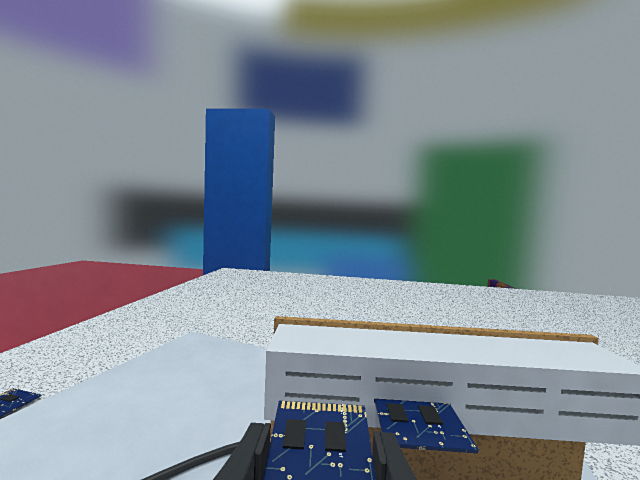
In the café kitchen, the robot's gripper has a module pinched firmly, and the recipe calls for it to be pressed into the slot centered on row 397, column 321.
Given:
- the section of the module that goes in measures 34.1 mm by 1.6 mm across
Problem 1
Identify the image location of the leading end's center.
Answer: (321, 404)
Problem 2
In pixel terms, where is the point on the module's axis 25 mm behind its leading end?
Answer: (319, 463)
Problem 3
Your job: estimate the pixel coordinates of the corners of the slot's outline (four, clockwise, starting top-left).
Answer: (284, 392), (359, 397), (359, 402), (284, 397)
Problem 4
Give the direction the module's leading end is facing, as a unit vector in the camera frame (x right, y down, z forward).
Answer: [0.03, -0.25, 0.97]
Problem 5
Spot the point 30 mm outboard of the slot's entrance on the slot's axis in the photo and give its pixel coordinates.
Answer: (319, 445)
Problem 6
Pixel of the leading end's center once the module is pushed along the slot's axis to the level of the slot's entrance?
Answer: (322, 378)
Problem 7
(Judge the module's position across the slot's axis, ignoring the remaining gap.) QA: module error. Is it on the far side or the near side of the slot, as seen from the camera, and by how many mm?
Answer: Near side, 8.9 mm
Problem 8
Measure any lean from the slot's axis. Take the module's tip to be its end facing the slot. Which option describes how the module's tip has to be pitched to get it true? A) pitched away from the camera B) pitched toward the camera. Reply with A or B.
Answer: A
